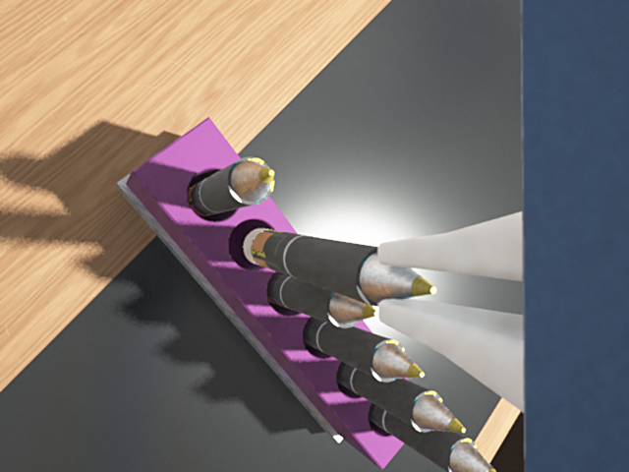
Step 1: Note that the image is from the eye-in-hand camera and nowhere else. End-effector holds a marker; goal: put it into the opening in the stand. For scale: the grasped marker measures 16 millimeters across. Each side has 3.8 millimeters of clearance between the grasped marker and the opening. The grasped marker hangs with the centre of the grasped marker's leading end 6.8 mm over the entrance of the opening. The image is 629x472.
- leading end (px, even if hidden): [260, 246]
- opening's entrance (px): [254, 244]
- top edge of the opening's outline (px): [255, 218]
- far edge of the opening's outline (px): [278, 245]
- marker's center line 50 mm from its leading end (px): [309, 258]
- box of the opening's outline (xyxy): [228, 218, 278, 270]
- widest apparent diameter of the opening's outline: 52 px
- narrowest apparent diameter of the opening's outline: 50 px
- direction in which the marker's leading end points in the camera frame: [-0.45, -0.07, 0.89]
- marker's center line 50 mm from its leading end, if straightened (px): [304, 248]
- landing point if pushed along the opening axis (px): [255, 246]

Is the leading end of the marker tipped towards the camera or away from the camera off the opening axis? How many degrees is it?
towards, 2 degrees

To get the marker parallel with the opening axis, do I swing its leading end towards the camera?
no

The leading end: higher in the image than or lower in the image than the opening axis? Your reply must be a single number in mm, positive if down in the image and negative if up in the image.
+0.6

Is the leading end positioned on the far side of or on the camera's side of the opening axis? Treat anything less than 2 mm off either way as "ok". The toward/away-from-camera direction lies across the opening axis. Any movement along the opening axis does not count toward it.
ok

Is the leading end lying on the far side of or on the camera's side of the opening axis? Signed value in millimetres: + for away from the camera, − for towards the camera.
+0.6
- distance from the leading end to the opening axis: 0.9 mm
